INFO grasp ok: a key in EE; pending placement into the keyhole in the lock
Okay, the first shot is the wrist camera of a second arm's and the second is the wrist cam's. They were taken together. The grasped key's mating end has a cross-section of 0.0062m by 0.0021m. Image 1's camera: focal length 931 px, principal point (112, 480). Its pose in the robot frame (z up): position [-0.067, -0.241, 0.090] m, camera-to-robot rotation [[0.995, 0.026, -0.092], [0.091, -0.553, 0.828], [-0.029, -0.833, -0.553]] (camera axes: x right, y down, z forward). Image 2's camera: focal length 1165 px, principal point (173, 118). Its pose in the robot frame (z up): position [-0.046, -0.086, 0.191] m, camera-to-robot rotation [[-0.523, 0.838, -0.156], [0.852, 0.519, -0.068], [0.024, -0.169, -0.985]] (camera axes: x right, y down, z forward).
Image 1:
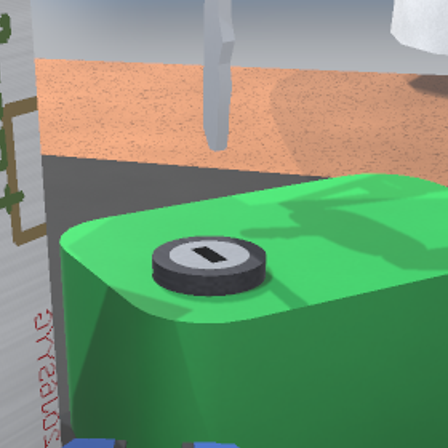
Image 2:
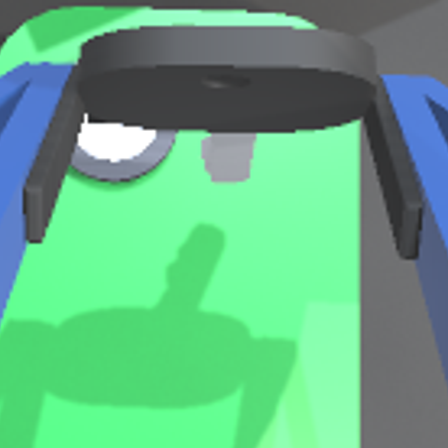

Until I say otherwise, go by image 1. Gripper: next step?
Swing the key's top 4 degrees away from the camera, pivoting on its tip. Shift the key 1 mm left and 16 mm toward the camera. Then push it straight in.
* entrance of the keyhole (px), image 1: (209, 254)
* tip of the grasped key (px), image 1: (217, 148)
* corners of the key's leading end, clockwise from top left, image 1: (209, 148), (220, 146), (226, 149), (215, 151)
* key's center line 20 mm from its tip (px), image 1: (220, 11)
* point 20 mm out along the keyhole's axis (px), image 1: (213, 117)
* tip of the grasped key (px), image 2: (222, 175)
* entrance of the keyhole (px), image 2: (114, 114)
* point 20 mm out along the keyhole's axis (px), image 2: (109, 84)
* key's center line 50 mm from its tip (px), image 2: (226, 69)
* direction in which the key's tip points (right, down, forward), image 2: [0.03, 0.22, 0.98]
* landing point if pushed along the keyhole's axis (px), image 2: (216, 186)
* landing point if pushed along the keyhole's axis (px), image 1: (215, 220)
